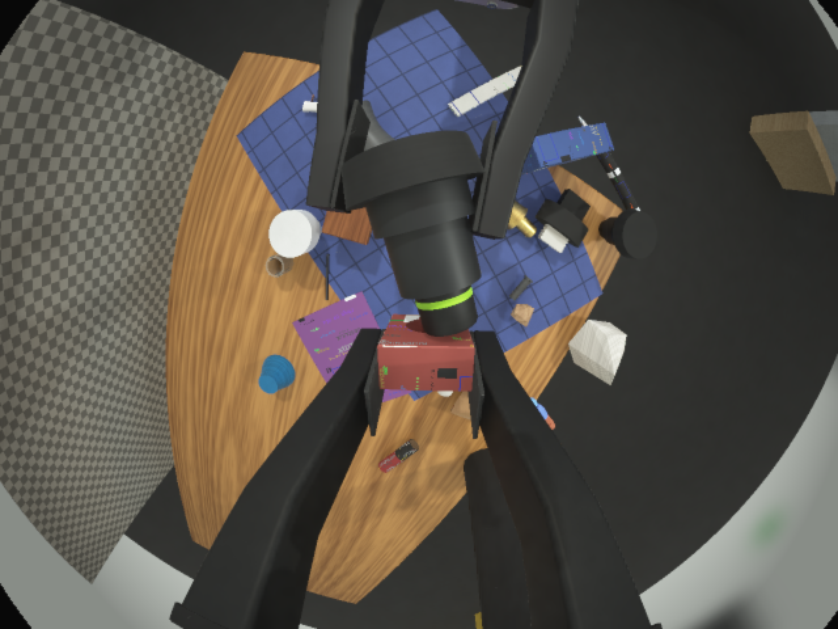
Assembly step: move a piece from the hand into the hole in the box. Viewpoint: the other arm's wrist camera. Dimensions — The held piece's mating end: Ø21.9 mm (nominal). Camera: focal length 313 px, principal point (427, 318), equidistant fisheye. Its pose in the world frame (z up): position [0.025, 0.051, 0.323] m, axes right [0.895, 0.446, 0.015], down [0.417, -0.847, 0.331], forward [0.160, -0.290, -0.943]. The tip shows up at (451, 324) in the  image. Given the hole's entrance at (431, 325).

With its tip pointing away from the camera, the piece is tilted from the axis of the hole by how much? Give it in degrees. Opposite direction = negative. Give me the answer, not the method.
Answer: +5
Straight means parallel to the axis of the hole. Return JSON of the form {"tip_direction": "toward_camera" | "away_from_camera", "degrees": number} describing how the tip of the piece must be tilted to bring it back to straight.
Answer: {"tip_direction": "toward_camera", "degrees": 5}
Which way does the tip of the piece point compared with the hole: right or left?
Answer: Right
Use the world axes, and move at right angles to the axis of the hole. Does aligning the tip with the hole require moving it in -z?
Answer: Yes
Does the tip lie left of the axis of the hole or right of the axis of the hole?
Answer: Right
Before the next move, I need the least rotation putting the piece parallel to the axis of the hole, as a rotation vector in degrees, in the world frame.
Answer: [-3, -2, -16]
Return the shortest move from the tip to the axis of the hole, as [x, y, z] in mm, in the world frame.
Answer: [-6.1, -3.9, -15.6]
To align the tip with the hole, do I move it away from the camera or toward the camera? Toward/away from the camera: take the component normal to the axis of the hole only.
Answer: Away
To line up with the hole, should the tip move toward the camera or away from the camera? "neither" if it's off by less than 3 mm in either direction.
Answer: Away
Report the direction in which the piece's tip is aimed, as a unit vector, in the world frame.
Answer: [0.66, -0.75, -0.01]
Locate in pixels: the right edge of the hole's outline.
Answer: (456, 325)
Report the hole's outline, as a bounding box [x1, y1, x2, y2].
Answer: [406, 318, 456, 333]
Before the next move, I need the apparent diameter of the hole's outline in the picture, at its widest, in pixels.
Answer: 51 px
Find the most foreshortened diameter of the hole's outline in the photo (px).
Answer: 15 px
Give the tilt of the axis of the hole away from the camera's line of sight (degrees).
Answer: 73°
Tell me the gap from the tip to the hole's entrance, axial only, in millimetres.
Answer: 5.2 mm
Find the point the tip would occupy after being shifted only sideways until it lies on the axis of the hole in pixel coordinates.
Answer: (431, 313)
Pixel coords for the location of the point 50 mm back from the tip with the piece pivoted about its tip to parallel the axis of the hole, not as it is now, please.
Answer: (454, 193)
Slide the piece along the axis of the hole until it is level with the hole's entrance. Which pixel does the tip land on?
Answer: (450, 336)
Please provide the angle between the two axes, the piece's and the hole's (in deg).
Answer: 16°
